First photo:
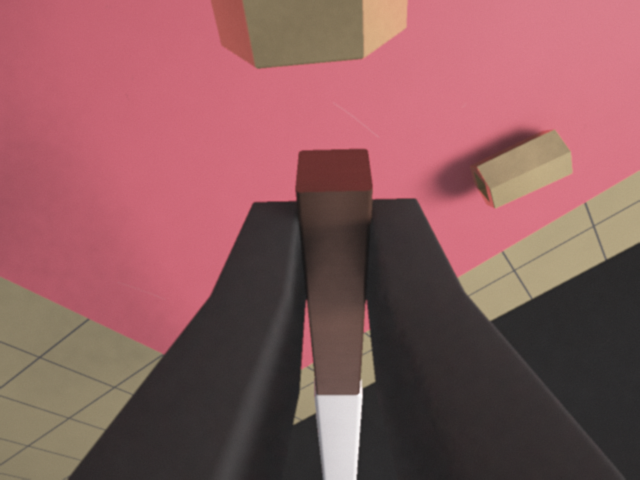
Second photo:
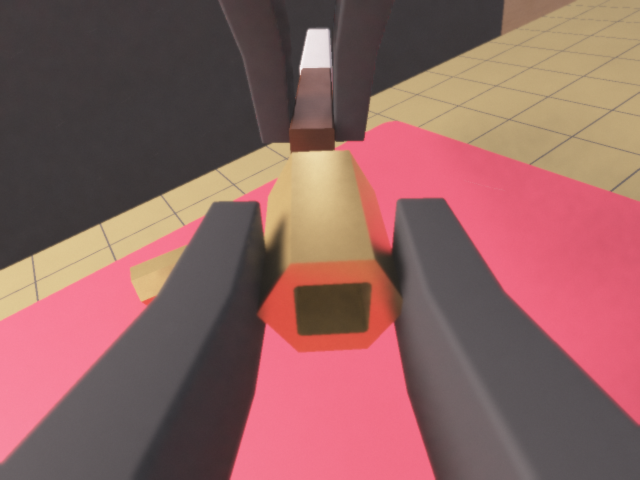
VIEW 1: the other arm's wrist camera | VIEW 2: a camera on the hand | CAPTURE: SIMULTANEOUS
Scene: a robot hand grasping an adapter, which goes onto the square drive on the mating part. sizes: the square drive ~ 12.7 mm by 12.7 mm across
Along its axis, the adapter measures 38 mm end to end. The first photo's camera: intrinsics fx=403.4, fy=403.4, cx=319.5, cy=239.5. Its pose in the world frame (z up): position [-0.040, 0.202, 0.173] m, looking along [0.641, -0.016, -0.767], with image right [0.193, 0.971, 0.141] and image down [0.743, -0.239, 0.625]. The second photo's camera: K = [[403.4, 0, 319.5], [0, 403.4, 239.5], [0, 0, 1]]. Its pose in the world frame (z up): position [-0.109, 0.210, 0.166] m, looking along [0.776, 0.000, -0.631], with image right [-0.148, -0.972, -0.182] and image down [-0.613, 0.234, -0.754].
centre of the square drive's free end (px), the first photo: [333, 168]
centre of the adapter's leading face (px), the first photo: [312, 38]
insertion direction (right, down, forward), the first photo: [0.04, 0.72, 0.70]
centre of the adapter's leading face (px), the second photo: [321, 193]
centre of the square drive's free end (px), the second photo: [312, 150]
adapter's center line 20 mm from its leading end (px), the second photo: [326, 243]
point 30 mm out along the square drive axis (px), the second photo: [309, 203]
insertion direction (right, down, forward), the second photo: [0.01, -0.58, 0.82]
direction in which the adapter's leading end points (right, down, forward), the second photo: [-0.05, -0.62, 0.78]
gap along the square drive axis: 20.2 mm
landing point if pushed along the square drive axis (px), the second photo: [321, 159]
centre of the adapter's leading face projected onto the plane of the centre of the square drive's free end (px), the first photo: [318, 160]

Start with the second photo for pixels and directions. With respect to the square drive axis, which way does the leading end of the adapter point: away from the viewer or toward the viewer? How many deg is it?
3 deg toward

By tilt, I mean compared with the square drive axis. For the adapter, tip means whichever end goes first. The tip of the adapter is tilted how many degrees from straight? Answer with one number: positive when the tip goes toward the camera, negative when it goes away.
+3°

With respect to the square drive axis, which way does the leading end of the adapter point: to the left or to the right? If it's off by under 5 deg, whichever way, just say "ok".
ok

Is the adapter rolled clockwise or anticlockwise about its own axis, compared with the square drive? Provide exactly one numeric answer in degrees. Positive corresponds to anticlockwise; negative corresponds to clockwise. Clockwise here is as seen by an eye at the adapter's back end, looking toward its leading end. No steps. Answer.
0

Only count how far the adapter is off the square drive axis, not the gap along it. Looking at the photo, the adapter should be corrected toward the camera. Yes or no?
Yes

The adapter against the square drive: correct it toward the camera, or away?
toward the camera

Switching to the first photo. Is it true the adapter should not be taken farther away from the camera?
Yes

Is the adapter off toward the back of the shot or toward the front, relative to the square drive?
Toward the back
